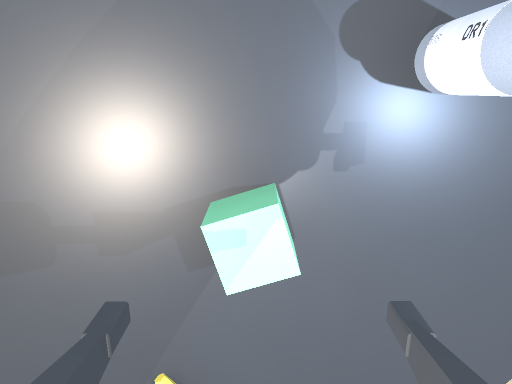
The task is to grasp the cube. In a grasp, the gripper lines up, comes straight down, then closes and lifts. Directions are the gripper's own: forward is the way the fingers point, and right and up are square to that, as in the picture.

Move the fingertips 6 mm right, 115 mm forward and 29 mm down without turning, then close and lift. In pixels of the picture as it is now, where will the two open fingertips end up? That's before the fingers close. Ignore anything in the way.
(199, 250) and (334, 249)

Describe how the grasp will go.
It's held firmly, and lifts cleanly.
